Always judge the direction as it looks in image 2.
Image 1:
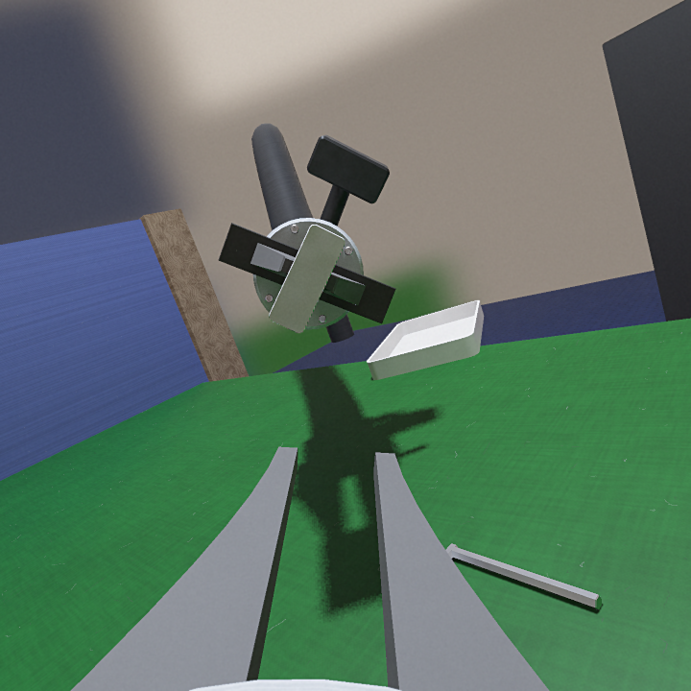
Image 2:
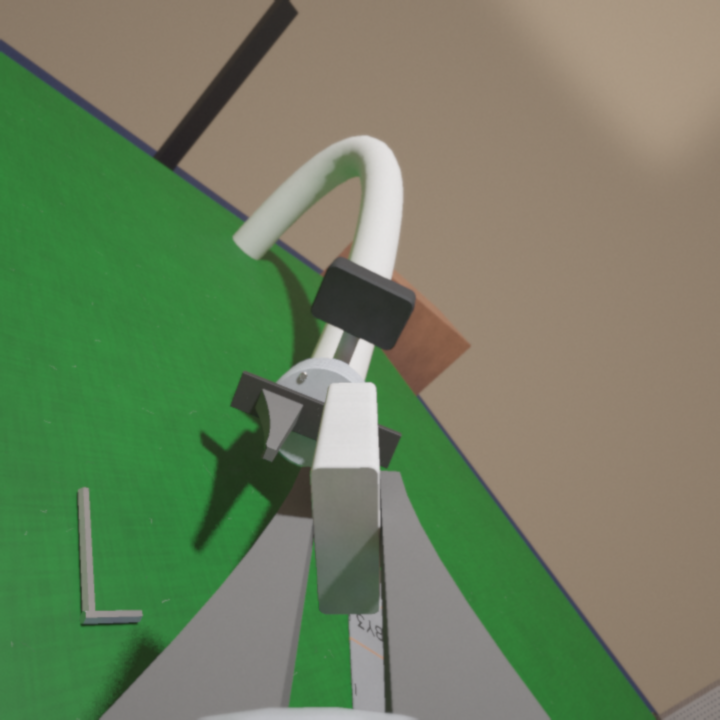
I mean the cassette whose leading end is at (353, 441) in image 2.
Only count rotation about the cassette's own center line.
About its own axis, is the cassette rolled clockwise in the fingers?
no
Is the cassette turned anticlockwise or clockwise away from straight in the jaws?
anticlockwise
